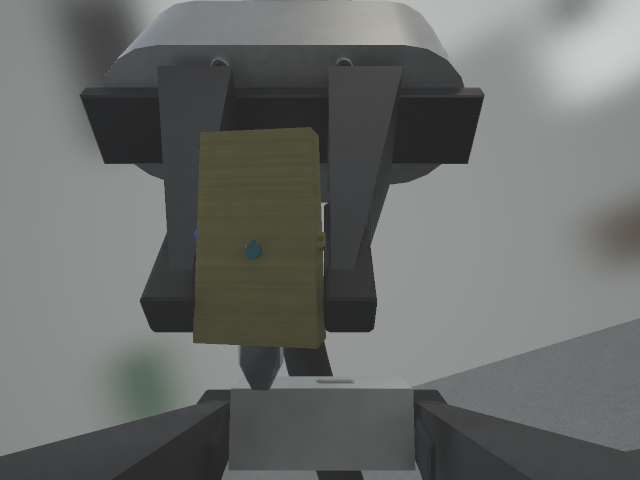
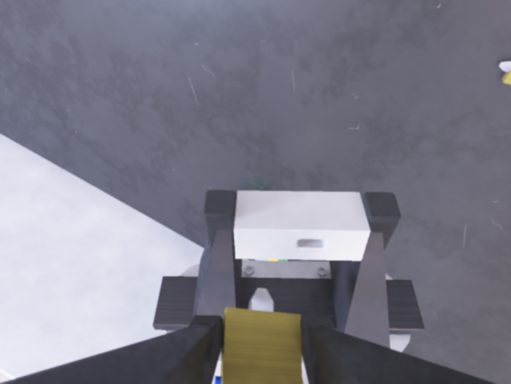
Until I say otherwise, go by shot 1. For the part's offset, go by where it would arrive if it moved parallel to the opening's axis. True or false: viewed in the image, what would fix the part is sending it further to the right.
True
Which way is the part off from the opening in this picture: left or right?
left
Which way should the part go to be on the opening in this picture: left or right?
right
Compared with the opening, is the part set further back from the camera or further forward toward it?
Further forward
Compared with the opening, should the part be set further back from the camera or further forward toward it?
Further back
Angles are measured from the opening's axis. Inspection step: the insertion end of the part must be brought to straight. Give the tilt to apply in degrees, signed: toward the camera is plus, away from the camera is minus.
7.1°
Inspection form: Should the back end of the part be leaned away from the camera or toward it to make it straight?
The back end should be leaned 7.1° away from the camera.
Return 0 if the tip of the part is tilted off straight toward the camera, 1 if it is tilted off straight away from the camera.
1
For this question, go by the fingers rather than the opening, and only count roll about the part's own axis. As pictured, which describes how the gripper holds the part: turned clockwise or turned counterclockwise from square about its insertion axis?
It's held turned clockwise from square.
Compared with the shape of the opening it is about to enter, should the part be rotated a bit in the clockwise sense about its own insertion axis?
No
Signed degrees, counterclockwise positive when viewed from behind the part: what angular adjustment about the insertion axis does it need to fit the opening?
+10.6
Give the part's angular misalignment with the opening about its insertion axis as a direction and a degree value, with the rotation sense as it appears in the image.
clockwise 10.6 deg
